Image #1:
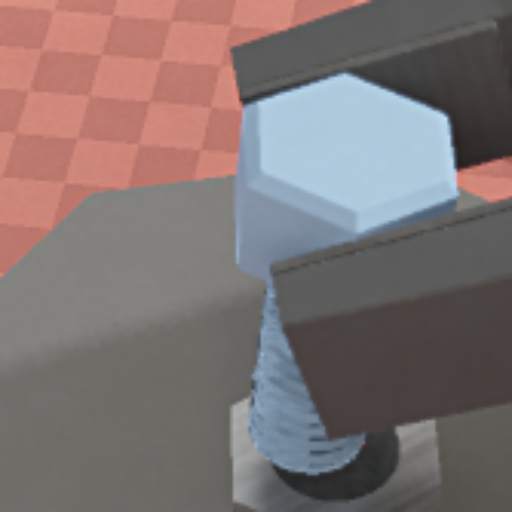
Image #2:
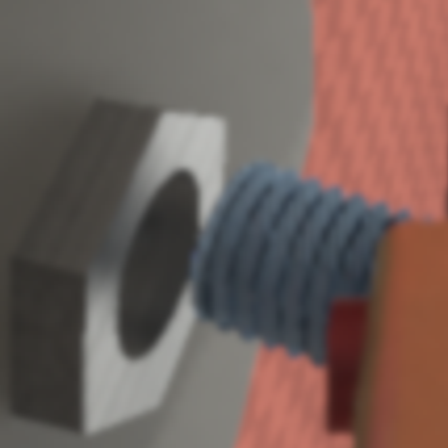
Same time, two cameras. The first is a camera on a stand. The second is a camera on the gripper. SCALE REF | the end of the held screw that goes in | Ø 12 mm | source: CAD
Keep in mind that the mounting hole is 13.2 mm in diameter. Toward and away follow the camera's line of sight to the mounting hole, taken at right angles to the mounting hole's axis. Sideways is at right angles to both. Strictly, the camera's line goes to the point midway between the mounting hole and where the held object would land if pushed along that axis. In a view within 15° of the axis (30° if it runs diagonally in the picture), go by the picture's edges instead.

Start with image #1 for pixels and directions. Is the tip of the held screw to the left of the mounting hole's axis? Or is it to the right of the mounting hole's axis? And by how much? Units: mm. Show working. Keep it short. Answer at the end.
Tip at (306, 431), mounting hole at (334, 448)
Gap along the axis ≈ 4.1 mm
Pushed straight in, it lands at (306, 457)
Its miss has a component of 28.5 px to the left
Scale that way ≈ 9.96 px/mm
Offset = 28.5 / 9.96 = 2.9 mm
So: Left, 2.9 mm

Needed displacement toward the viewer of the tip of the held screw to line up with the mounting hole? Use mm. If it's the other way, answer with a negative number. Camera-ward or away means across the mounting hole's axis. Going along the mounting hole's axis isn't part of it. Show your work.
Image #1: tip at (306, 431), mounting hole at (334, 448)
Image #2: tip at (230, 238), mounting hole at (161, 262)
Let g be the gap along the axis, d the offset away from image #1's camera, and s the offset to the right in image #1
s ≈ -2.9 mm
In image #1 it looks 1.7 mm out along the axis: 0.62 g + 0.78 d + 0.01 s = 1.7
In image #2 it looks 4.5 mm out along the axis: 0.93 g + 0.22 d - 0.31 s = 4.5
Solving: g = 4.1 mm, d = -1.1 mm
So: -1.1

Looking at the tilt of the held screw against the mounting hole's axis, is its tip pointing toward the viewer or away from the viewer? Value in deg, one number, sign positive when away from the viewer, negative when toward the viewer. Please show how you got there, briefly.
Tip at (306, 431)
30 mm back along its center line: (340, 208)
If it were straight, that would be at (304, 221)
The difference has a component of 15.3 px away from the viewer
At about 7.93 px/mm, that's 15.3 / 7.93 = 1.9 mm
Its tail end leans asin(1.9 / 30) = 4° that way, so its tip points toward the viewer
So: -4

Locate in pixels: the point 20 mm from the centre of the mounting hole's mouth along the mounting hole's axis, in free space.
(335, 316)

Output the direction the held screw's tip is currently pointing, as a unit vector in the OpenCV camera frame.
[-0.12, 0.75, 0.65]

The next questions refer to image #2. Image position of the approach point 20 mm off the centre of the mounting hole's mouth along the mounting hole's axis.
(419, 319)

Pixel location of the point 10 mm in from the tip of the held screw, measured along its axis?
(349, 281)

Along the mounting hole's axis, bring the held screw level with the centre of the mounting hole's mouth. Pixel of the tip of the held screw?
(180, 227)
